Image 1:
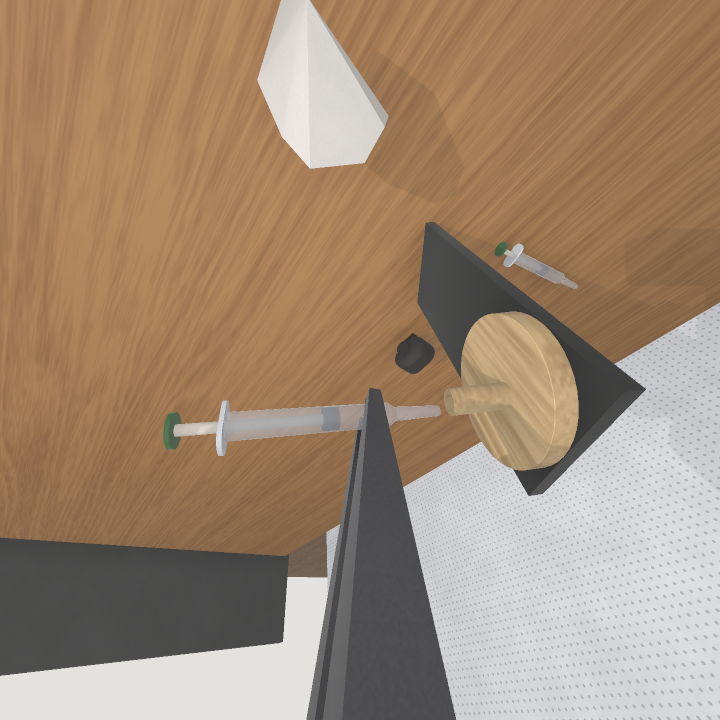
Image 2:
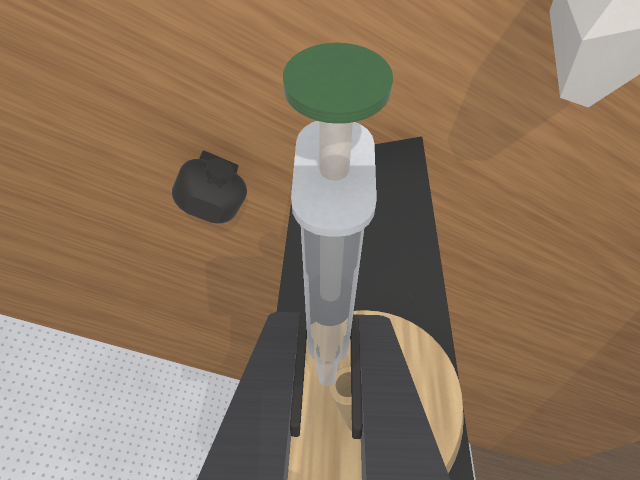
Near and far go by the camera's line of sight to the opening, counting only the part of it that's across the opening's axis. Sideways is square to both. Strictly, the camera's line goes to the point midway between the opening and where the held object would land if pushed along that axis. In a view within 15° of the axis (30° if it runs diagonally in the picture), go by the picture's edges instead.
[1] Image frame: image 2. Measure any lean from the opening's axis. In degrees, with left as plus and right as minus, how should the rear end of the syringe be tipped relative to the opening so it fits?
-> +10°

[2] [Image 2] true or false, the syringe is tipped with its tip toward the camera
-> false

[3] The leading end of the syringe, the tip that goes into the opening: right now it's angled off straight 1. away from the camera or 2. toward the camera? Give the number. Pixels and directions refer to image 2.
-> 1

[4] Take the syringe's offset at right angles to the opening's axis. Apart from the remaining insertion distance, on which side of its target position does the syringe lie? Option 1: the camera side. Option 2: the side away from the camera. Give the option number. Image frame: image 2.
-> 2

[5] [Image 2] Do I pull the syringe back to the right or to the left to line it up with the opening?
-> right

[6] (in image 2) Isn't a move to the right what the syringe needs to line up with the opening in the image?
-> Yes
